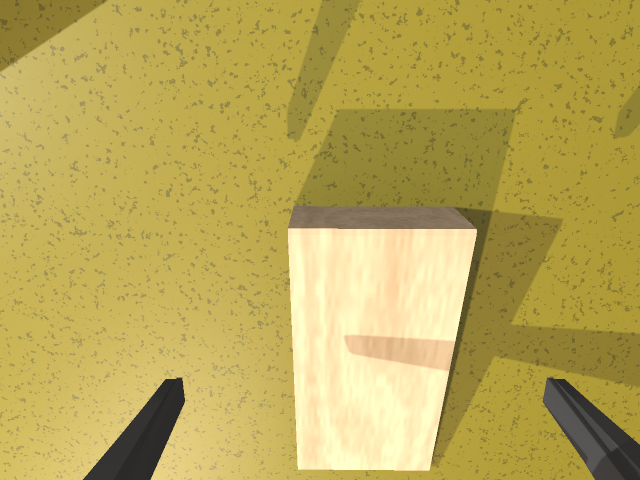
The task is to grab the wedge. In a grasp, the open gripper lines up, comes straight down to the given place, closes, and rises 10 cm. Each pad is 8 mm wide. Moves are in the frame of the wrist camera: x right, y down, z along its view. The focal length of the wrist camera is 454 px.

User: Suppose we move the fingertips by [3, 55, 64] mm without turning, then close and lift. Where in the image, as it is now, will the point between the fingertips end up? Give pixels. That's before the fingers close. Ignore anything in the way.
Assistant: [355, 474]

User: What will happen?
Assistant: The fingers miss it, and close on air.
